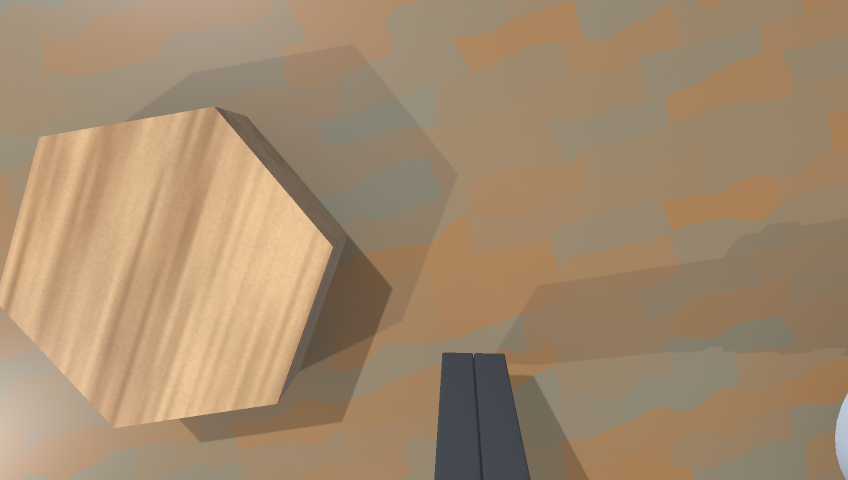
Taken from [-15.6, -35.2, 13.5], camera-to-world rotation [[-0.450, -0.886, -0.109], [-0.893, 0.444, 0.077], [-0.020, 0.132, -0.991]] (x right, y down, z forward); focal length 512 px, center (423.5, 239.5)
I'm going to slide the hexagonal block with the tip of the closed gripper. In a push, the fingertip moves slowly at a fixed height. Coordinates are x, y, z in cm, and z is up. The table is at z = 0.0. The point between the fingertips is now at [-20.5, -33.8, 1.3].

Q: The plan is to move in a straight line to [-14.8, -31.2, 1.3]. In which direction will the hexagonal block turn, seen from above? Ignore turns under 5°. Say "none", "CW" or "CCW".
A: CCW

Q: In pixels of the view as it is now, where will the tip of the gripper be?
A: [271, 217]

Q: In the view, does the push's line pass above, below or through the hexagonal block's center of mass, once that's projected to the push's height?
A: Above it

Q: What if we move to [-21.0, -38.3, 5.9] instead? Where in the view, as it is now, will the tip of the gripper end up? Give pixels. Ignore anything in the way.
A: [768, 400]
